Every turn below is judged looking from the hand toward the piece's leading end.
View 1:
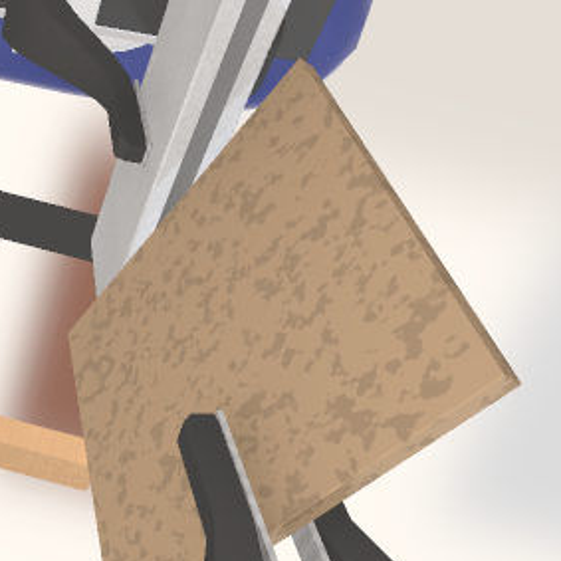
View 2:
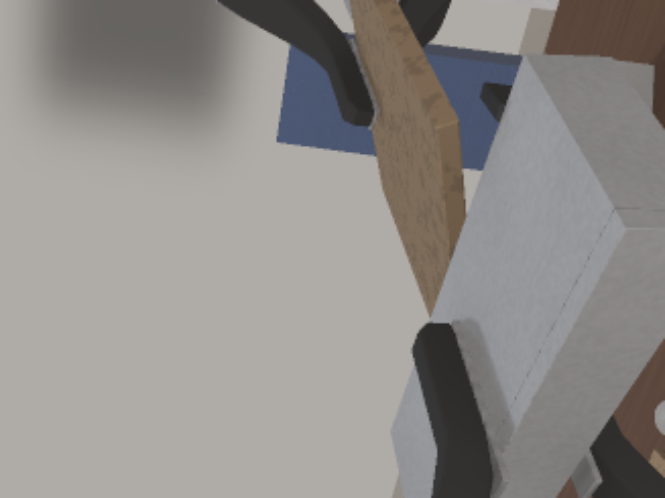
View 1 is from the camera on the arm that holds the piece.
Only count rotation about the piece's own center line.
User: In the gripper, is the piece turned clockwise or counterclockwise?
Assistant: clockwise

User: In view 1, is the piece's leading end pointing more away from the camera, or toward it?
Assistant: away
